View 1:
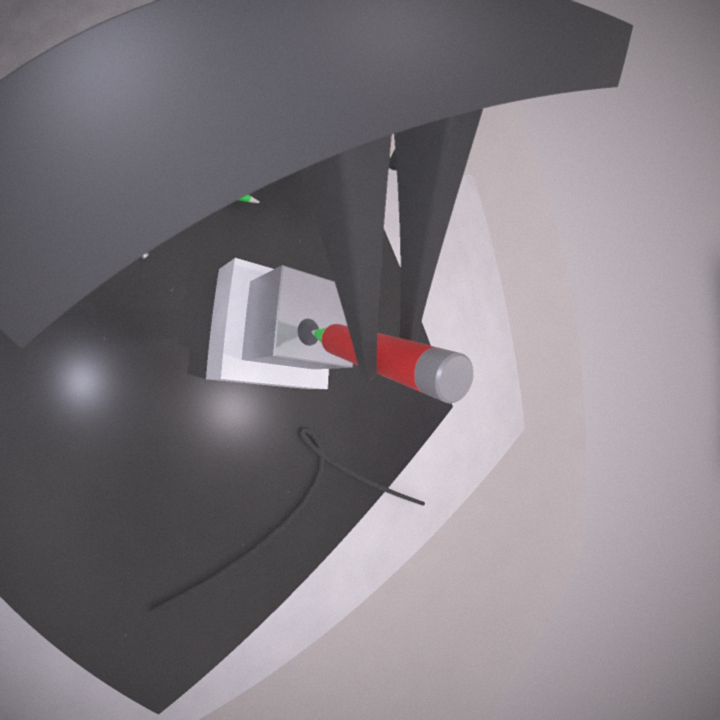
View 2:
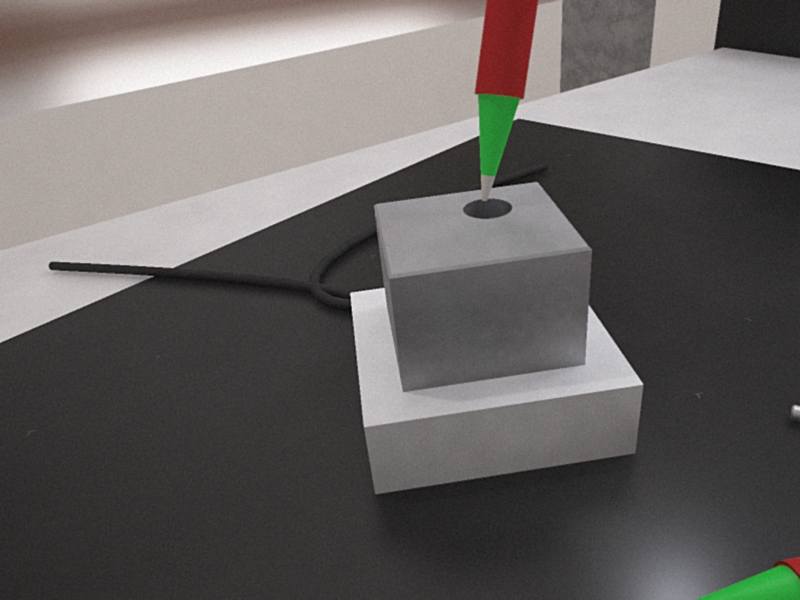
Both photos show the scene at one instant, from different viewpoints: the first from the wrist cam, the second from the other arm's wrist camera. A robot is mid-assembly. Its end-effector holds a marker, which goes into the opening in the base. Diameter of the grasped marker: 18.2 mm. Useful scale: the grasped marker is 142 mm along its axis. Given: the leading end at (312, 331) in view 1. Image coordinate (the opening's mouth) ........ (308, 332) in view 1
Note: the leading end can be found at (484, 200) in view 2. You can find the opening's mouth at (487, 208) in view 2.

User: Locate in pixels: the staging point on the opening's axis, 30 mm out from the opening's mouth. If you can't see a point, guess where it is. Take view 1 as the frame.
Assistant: (336, 326)
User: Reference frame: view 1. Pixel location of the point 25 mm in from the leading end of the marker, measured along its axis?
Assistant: (326, 336)
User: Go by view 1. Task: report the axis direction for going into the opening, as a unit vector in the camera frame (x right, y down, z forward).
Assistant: [-0.69, 0.05, 0.72]
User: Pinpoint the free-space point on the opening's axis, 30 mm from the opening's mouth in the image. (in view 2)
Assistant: (485, 132)
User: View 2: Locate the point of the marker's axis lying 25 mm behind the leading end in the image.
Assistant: (493, 133)
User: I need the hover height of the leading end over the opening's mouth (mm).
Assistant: 3.3
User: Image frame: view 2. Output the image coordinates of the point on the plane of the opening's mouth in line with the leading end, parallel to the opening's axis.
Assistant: (484, 208)
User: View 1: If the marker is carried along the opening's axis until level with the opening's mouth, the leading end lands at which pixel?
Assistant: (310, 332)
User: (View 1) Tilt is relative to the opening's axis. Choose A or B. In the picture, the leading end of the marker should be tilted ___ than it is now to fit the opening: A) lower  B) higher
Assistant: A
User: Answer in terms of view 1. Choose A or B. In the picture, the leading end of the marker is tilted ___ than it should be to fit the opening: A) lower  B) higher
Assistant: B
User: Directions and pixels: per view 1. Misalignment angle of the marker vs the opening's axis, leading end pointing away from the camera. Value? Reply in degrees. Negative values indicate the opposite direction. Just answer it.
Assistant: 18
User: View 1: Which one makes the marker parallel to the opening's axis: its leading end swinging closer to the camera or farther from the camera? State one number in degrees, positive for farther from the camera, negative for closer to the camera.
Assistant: -18
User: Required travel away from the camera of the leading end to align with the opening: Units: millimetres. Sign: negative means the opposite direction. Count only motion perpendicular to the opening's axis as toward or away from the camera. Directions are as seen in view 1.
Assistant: -1.0
